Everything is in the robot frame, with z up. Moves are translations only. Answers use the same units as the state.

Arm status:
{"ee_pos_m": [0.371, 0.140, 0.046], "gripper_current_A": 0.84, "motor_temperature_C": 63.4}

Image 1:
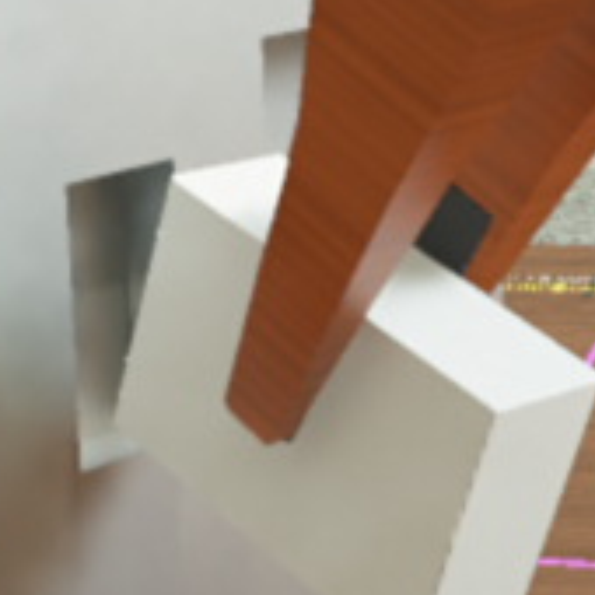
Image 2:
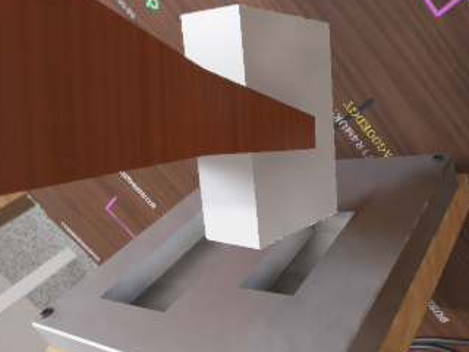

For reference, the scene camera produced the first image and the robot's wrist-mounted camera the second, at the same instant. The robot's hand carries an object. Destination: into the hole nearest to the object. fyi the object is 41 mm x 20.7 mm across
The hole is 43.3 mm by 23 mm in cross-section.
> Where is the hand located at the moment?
[0.371, 0.140, 0.046]
